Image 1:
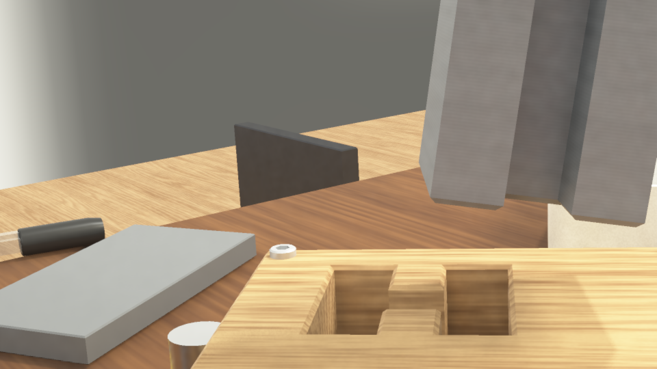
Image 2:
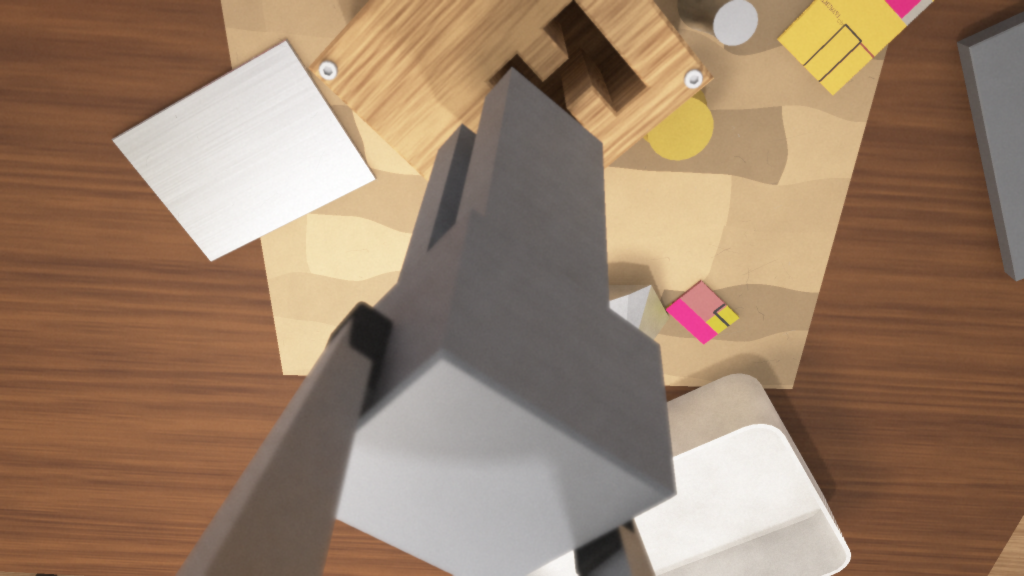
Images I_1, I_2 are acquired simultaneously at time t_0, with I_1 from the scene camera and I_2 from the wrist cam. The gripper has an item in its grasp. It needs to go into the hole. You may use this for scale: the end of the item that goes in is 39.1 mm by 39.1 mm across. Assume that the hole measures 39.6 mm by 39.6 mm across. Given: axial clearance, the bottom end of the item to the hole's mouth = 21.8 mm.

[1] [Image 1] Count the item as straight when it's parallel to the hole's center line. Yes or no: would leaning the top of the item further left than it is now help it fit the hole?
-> yes
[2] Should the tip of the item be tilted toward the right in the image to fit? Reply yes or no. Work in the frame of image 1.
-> yes
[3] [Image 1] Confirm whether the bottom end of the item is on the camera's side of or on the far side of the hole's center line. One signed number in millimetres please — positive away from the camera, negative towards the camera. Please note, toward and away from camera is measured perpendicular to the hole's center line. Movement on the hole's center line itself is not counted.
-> -1.5
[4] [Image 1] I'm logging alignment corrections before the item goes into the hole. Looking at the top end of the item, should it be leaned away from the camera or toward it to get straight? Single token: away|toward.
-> toward
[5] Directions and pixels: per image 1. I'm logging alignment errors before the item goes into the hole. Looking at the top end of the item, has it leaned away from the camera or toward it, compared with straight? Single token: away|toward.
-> away
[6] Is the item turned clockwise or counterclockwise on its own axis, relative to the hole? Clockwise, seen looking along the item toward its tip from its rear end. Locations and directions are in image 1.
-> Counterclockwise
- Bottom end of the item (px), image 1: [520, 195]
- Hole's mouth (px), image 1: [413, 296]
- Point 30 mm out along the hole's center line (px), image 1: [408, 157]
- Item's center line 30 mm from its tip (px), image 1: [543, 45]
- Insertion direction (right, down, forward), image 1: [0.06, 0.97, 0.24]
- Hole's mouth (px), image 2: [567, 84]
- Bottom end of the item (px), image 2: [519, 144]
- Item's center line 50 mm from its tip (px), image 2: [507, 231]
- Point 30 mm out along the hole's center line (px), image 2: [572, 109]
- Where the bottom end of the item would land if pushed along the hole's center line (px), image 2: [519, 124]
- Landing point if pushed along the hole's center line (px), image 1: [521, 297]
